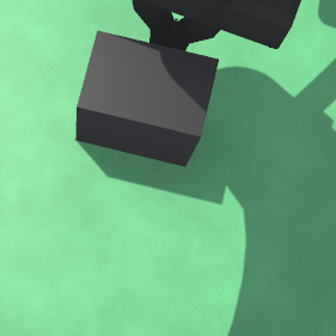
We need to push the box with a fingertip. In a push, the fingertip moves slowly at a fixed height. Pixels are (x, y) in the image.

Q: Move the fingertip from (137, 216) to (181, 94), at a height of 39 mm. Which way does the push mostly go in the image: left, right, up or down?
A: up

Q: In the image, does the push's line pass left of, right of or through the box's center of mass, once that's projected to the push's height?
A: Right of it

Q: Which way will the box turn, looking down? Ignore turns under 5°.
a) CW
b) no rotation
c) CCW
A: c
